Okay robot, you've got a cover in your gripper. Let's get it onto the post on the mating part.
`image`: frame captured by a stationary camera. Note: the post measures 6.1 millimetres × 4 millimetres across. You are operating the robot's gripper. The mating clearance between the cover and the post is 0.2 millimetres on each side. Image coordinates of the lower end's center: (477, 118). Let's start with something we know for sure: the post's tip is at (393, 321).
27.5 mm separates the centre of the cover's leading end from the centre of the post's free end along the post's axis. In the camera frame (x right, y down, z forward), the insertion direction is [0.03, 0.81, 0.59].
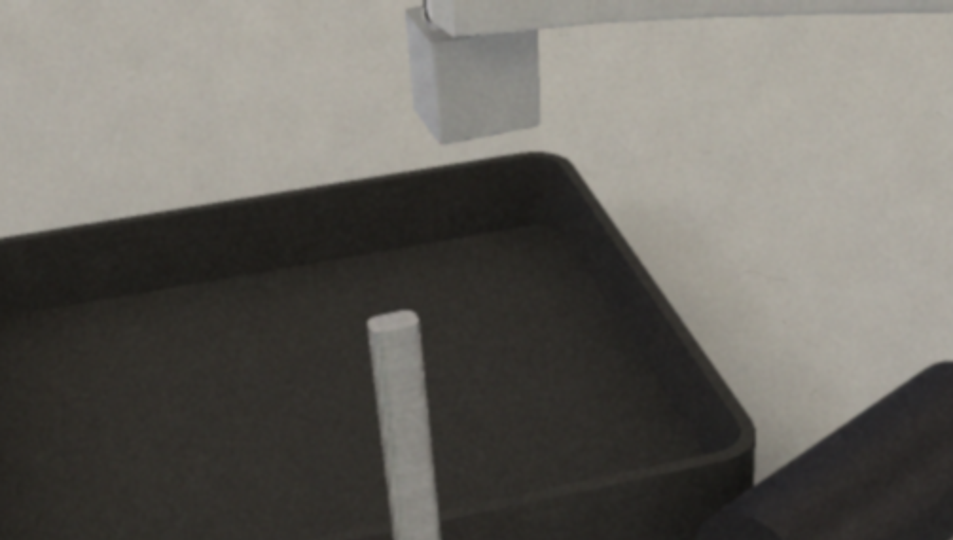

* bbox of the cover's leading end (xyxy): [412, 90, 543, 147]
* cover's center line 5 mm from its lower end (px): (474, 76)
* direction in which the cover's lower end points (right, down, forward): [0.02, 0.79, 0.61]
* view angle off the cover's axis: 64°
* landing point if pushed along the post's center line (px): (491, 327)
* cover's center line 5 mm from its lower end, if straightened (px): (474, 75)
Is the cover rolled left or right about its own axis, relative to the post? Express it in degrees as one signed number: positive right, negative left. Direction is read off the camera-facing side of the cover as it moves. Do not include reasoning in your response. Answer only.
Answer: 0
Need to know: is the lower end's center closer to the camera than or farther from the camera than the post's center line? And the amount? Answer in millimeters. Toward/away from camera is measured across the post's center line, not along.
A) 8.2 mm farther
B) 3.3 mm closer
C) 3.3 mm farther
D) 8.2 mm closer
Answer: B
